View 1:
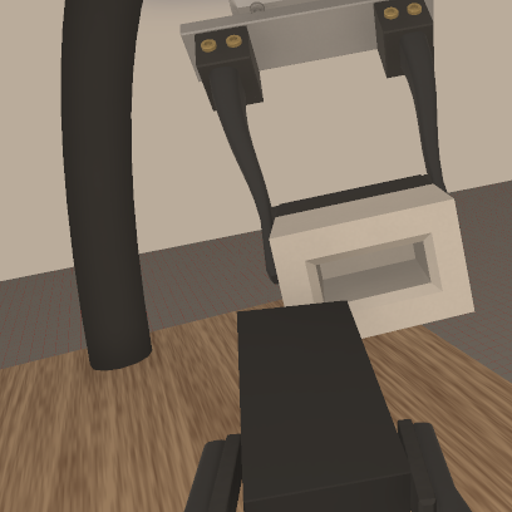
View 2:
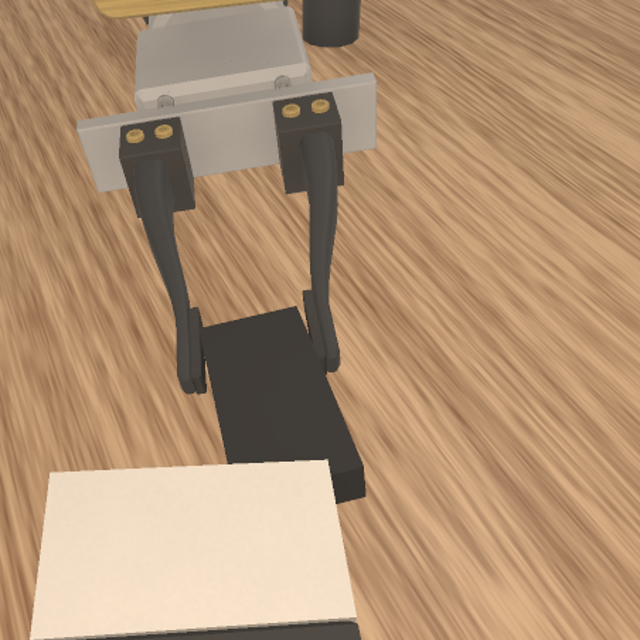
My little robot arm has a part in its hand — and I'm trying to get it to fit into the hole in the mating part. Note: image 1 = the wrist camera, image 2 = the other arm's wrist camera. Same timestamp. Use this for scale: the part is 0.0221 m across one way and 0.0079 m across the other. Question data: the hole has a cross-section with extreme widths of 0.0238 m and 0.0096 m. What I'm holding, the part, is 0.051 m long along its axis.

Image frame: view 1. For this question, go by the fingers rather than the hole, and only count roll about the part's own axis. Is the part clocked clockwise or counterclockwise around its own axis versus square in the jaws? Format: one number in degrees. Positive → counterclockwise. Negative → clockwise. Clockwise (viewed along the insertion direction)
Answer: -1

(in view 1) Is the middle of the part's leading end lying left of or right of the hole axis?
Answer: left

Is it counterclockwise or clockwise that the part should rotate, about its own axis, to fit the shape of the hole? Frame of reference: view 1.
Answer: counterclockwise

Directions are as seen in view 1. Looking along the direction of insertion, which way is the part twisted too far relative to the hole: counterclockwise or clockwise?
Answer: clockwise

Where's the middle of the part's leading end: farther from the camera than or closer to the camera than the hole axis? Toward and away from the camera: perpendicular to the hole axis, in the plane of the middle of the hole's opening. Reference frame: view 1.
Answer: farther

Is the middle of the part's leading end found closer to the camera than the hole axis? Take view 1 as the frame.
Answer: no

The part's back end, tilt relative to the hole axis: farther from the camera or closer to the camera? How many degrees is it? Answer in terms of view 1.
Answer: 10° farther

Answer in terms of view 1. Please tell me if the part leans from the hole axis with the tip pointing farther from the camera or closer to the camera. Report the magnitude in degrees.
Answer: 10° closer

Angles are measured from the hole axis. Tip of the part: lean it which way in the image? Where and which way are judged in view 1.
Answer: Right
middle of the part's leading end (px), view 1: x=293, y=322
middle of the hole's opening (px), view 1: x=375, y=276
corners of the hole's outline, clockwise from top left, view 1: x=315, y=267, x=424, y=243, x=432, y=285, x=325, y=310
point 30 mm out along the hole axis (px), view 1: x=392, y=325
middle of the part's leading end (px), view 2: x=302, y=497
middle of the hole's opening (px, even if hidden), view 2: x=193, y=513
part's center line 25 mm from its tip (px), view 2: x=273, y=404
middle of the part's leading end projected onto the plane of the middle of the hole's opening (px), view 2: x=305, y=521
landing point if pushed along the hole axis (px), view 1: x=294, y=315

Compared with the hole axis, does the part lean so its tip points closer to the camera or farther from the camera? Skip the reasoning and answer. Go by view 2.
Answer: closer
